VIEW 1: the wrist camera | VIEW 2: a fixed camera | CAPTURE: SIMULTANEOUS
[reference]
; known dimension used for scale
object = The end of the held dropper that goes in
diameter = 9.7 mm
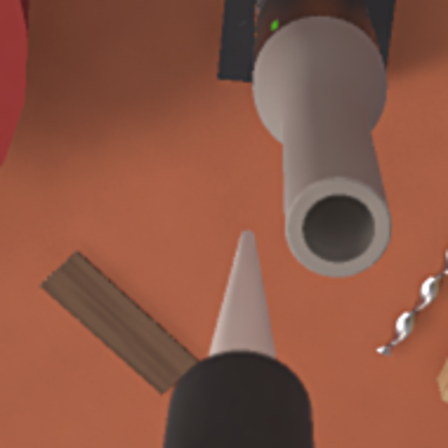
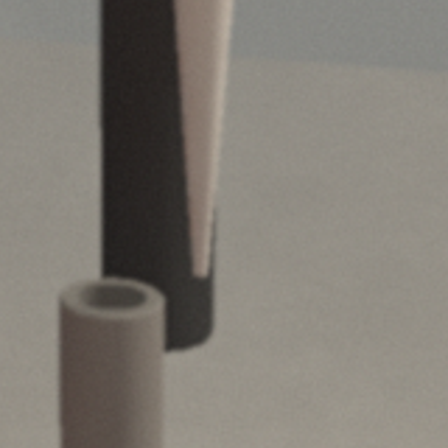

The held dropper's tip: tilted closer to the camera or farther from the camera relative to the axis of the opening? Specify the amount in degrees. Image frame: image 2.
0°

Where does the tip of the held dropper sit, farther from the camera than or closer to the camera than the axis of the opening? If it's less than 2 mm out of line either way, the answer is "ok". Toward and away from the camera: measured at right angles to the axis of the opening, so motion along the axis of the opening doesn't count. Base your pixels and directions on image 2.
closer
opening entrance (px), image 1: (338, 228)
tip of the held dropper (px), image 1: (247, 236)
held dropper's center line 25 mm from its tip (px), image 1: (244, 308)
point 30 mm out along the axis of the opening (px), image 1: (349, 313)
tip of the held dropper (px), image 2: (200, 274)
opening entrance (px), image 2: (111, 296)
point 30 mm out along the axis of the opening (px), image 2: (111, 99)
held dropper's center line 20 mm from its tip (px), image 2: (202, 140)
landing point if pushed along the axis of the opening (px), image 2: (200, 306)
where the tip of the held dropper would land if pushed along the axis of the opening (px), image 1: (248, 224)
